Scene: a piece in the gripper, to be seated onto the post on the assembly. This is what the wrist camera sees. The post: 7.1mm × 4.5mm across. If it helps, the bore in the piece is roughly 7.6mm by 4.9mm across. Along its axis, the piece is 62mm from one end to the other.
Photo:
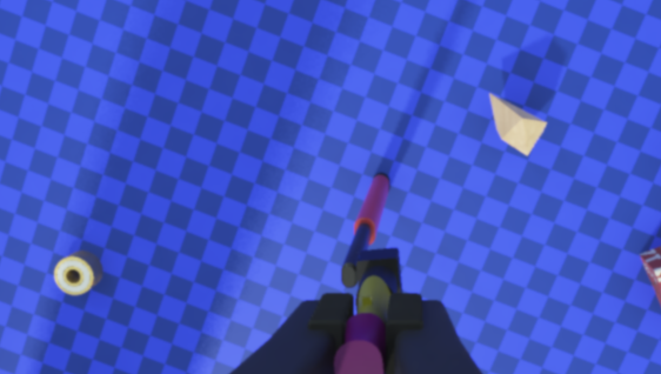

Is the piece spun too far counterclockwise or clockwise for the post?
Counterclockwise
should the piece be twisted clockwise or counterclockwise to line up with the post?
clockwise
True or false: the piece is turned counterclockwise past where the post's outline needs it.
True
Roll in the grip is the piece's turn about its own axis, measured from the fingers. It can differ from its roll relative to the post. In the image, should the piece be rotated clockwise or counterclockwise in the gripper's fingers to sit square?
clockwise
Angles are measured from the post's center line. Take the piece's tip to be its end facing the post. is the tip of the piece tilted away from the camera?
yes
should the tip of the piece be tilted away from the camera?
no
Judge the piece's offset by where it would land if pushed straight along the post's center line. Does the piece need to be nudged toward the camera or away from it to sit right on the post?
Away from it
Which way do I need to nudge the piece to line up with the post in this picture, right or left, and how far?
Left, 8 mm
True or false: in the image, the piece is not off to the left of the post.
True
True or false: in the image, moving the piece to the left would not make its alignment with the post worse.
True
